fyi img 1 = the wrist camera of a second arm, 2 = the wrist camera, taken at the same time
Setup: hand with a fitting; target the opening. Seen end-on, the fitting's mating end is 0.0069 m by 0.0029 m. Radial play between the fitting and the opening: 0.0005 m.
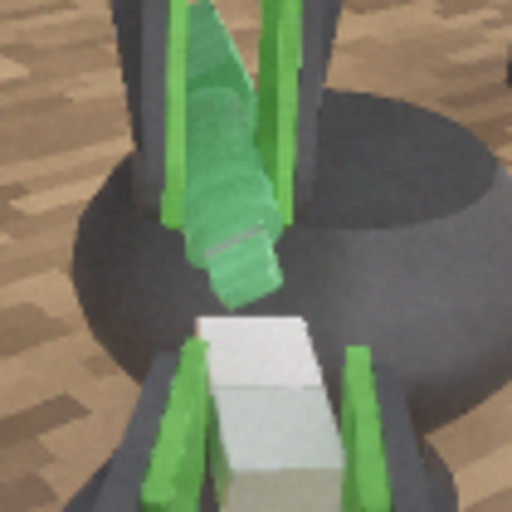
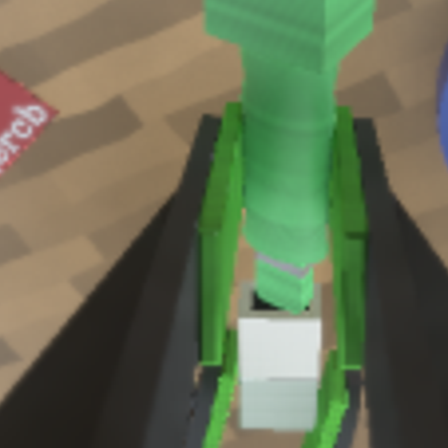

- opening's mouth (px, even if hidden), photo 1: (246, 344)
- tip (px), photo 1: (249, 291)
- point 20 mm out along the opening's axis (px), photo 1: (221, 246)
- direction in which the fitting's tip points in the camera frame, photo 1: [0.17, 0.59, -0.79]
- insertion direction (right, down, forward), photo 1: [0.17, 0.59, -0.79]
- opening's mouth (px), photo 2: (280, 300)
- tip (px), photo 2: (284, 301)
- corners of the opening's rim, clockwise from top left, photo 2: (251, 289), (309, 290), (309, 311), (250, 309)
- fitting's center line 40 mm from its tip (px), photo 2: (288, 46)
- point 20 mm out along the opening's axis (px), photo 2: (282, 189)
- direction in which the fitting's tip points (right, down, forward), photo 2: [-0.01, 0.79, 0.62]
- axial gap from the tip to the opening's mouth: 4.0 mm
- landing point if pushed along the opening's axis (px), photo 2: (283, 322)
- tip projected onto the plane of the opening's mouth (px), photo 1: (255, 312)
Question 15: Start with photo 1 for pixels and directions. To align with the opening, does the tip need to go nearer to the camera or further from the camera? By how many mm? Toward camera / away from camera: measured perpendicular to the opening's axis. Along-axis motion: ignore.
further, 3.8 mm
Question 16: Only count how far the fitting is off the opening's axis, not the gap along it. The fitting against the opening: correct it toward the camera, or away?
away
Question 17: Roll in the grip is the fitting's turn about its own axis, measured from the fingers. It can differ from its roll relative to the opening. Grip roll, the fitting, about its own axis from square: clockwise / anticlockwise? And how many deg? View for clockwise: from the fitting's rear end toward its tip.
clockwise, 30.9°
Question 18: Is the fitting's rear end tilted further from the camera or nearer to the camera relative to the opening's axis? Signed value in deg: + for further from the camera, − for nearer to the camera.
-0.1
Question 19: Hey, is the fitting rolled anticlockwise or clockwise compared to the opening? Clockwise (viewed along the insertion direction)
clockwise
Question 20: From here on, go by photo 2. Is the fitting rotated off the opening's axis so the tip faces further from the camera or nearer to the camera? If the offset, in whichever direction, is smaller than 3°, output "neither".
neither
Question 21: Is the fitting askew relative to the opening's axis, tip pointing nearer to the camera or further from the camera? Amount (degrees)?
further, 0.1°
